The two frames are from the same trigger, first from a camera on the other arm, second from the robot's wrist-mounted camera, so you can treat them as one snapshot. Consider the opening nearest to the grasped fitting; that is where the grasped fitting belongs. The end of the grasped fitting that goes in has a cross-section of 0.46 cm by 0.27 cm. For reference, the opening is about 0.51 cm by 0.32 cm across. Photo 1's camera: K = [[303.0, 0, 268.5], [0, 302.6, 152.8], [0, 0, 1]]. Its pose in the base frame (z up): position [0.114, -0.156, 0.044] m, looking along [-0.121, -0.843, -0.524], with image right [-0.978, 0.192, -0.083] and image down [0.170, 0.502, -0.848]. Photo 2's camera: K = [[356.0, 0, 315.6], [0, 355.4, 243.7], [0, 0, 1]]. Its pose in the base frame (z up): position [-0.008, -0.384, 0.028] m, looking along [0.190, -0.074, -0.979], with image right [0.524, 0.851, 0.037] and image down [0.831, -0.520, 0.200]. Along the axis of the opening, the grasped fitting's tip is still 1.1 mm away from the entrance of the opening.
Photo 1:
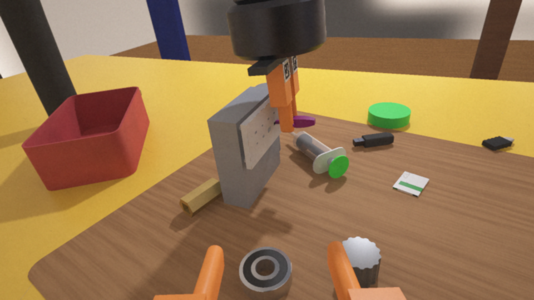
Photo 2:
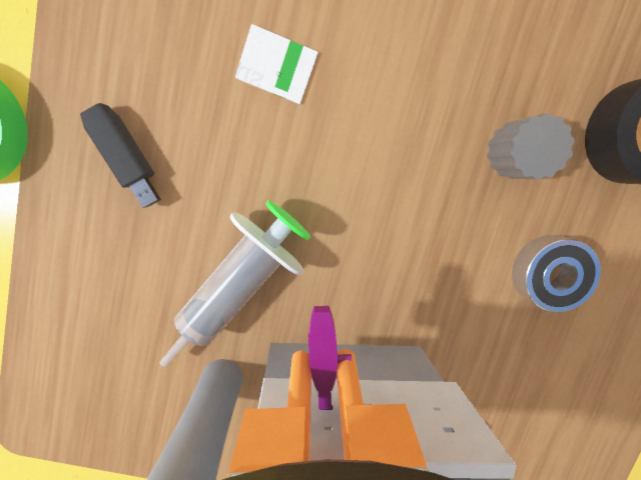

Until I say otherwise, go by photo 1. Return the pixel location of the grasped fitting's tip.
x=275, y=121
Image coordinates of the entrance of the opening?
x=274, y=123
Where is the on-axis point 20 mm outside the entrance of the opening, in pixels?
x=294, y=125
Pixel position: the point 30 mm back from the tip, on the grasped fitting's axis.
x=305, y=121
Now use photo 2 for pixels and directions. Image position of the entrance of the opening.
x=325, y=406
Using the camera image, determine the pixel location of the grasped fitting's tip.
x=325, y=406
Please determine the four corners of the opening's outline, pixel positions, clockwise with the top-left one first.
x=318, y=404, x=332, y=404, x=333, y=409, x=318, y=409
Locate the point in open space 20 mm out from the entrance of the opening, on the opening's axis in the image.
x=328, y=356
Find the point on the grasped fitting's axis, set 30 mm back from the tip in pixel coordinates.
x=322, y=332
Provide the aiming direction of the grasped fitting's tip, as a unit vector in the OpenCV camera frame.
[0.04, 0.96, 0.28]
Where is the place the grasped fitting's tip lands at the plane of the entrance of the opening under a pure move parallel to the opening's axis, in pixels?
x=325, y=409
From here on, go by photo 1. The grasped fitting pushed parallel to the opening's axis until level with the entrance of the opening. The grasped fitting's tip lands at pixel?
x=274, y=121
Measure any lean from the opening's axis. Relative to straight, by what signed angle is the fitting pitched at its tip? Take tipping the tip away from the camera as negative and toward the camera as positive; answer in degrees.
+2°
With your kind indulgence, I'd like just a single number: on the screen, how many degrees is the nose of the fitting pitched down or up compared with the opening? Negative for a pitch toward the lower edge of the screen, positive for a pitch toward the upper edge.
-6°
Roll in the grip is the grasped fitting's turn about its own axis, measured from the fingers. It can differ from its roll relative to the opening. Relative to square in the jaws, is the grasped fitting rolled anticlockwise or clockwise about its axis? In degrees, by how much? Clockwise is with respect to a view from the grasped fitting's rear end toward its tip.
0°
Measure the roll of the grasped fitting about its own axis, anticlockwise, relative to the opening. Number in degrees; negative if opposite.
-2
